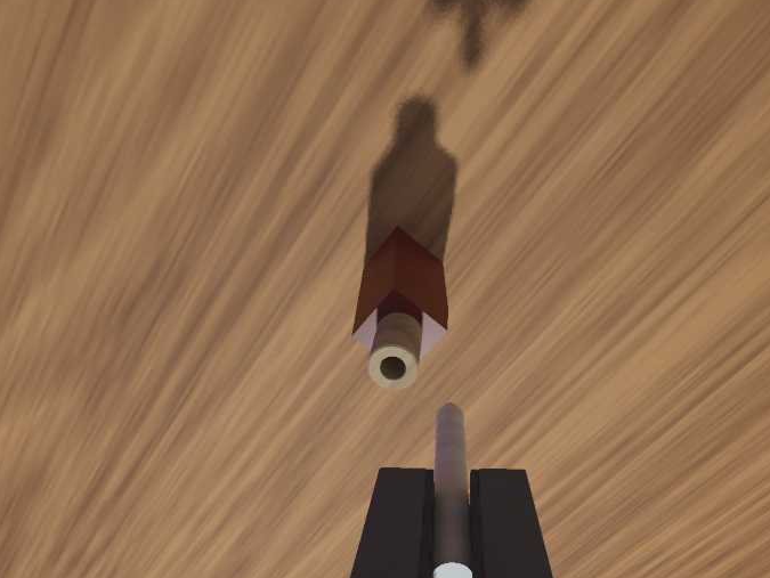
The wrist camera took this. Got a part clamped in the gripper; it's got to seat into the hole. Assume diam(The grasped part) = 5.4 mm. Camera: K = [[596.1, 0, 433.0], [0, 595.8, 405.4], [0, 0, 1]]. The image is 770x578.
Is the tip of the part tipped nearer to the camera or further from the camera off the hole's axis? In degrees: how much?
further, 1 degree
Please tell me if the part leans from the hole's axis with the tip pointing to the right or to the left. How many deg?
left, 1 degree
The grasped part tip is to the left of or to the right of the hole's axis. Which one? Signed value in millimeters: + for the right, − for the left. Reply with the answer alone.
12.4
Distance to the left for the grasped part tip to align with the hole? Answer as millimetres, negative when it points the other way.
12.4
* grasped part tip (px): [450, 408]
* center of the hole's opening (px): [392, 368]
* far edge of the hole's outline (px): [391, 379]
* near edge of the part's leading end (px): [450, 402]
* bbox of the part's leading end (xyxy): [443, 402, 456, 414]
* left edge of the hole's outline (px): [379, 366]
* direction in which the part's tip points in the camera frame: [0.02, -0.52, 0.86]
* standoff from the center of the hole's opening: 15.8 mm
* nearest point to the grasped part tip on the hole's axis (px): [385, 406]
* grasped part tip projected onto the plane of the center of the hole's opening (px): [450, 369]
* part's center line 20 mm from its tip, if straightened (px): [449, 472]
